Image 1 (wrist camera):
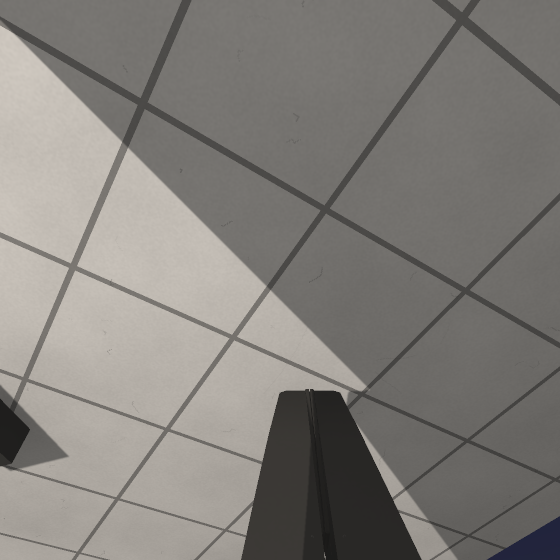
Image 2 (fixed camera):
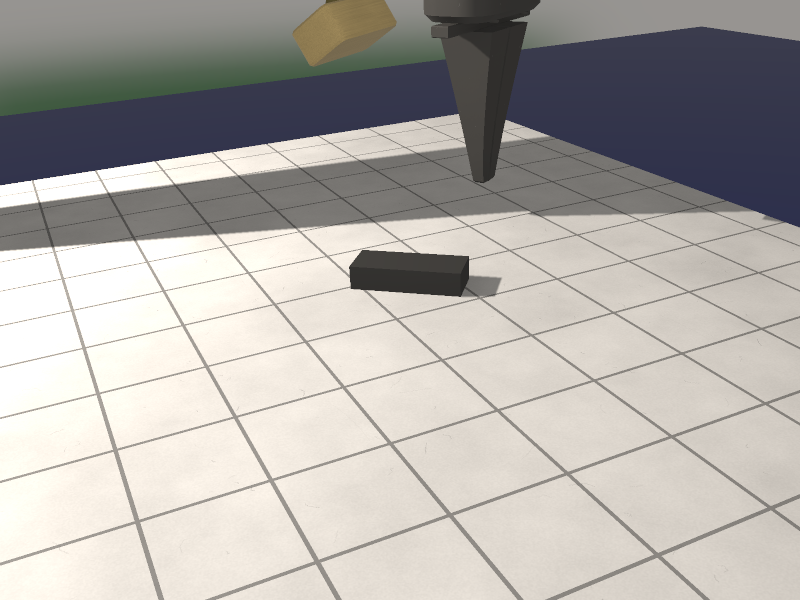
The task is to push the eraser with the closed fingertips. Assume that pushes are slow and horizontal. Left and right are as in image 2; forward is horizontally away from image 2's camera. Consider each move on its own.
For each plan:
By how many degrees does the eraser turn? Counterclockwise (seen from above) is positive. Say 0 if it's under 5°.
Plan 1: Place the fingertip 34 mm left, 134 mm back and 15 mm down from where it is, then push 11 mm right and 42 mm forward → 42
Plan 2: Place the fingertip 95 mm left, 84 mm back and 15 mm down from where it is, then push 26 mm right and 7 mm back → 0
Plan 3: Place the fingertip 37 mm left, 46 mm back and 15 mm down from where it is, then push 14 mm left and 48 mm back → 29
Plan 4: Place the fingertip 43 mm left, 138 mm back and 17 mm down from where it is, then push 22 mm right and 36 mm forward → 30
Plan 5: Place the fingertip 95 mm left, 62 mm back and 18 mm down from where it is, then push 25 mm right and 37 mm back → 13
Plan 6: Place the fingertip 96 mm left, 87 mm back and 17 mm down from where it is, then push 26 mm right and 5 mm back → 0
